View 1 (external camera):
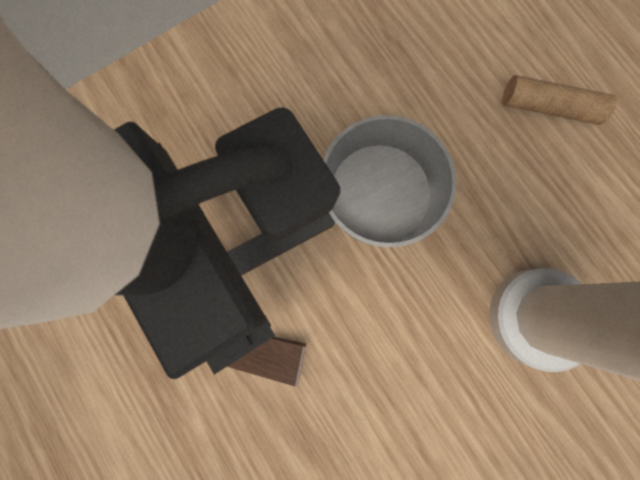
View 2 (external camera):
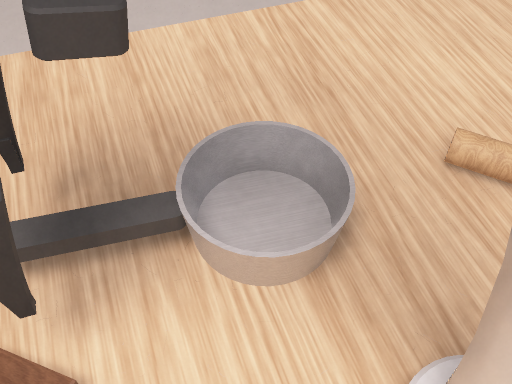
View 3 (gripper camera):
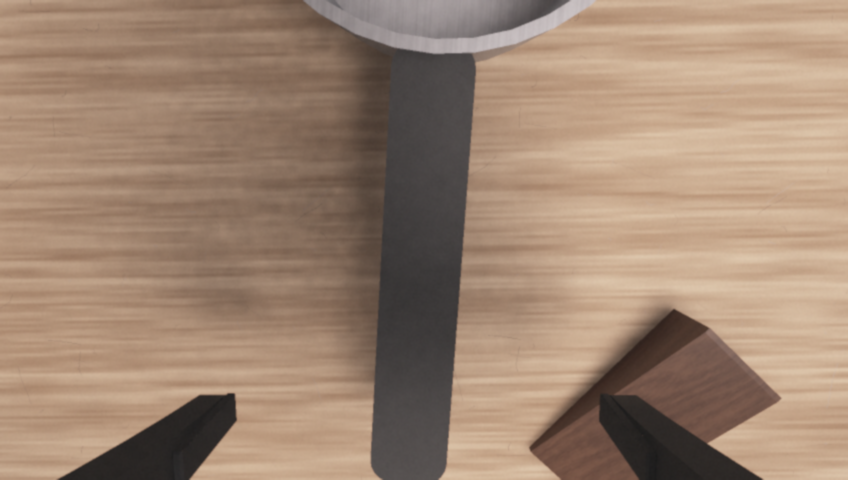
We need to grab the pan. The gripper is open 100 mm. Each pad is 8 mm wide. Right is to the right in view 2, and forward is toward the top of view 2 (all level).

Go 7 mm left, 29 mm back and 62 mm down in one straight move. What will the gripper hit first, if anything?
The wooden wedge
